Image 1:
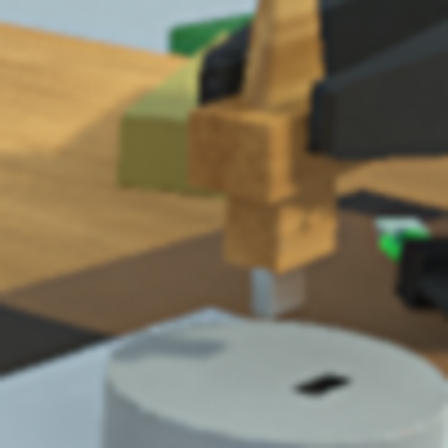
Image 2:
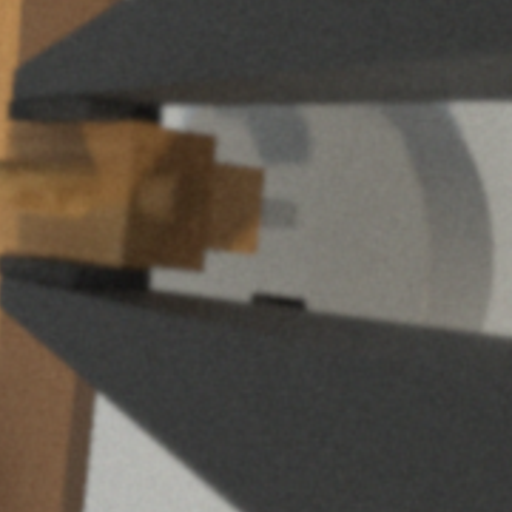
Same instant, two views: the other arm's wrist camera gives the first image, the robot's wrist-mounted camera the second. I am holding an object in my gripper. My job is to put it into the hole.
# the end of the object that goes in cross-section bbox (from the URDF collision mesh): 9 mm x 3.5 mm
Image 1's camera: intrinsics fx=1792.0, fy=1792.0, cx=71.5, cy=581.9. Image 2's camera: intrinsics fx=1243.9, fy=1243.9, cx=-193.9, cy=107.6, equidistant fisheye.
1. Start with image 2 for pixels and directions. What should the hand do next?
Swing the object's rear end 2.8° toward the bottom of the picture and 3.4° to the near side, pivoting on its leading end. Move the object 12.1 mm toward the bottom of the picture and 6.0 mm to the far side. Then slide it straight in.
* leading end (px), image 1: x=278, y=307
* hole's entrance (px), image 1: x=322, y=385
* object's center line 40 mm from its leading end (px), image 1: x=285, y=35
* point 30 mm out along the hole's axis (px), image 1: x=345, y=182
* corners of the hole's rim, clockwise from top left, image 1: x=288, y=389, x=328, y=372, x=355, y=381, x=315, y=397
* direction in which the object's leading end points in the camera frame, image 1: [0.03, 0.88, 0.47]
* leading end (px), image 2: x=272, y=215
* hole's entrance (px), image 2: x=277, y=313
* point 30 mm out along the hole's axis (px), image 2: x=93, y=315
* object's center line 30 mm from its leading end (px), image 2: x=67, y=190
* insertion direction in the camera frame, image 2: [0.91, 0.09, 0.41]
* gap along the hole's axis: 7.5 mm
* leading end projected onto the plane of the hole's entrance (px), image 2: x=313, y=217
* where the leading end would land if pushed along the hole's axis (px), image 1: x=273, y=355
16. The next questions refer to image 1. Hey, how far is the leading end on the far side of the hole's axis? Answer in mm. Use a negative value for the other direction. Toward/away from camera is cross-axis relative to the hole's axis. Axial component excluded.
+11.1
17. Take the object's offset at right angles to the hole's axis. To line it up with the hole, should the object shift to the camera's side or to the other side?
the camera's side
